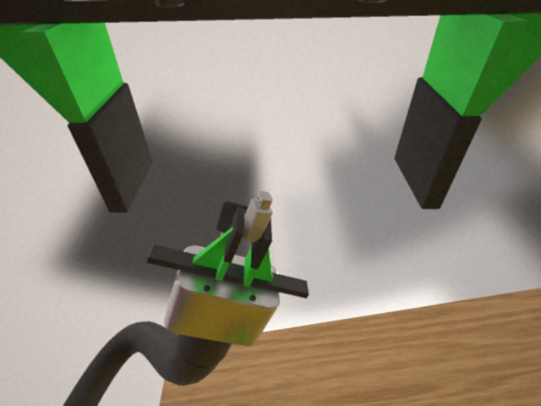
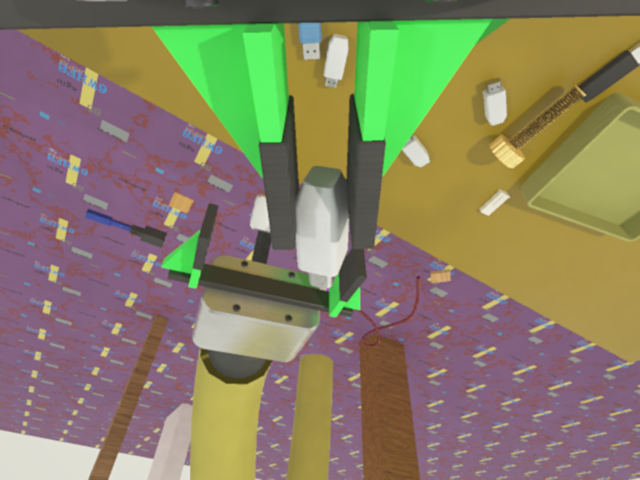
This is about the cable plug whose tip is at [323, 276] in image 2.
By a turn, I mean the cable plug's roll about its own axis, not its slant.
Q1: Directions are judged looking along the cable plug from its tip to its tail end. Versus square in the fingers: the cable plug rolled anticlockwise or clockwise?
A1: Anticlockwise

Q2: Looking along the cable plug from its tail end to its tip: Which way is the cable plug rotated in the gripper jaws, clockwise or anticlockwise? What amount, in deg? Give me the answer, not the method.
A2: Clockwise, 18.1°

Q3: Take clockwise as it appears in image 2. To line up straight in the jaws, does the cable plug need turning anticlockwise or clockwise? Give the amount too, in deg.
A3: Anticlockwise, 18.1°

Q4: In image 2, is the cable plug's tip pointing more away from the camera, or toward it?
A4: Away
